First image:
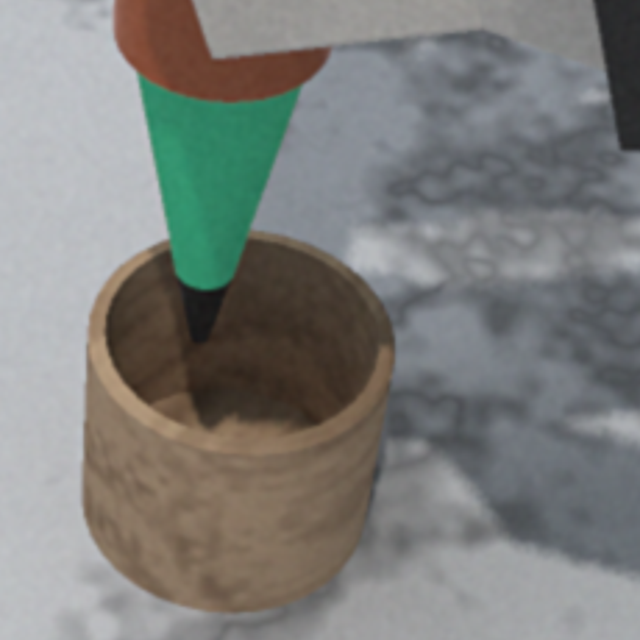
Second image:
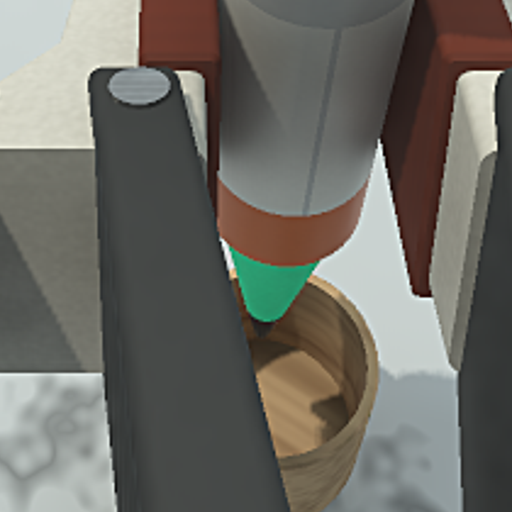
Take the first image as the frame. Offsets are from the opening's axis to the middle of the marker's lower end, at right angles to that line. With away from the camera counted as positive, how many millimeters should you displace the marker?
1 mm
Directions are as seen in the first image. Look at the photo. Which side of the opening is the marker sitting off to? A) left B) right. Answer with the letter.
A
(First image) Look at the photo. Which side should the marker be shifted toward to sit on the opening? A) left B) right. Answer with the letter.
B
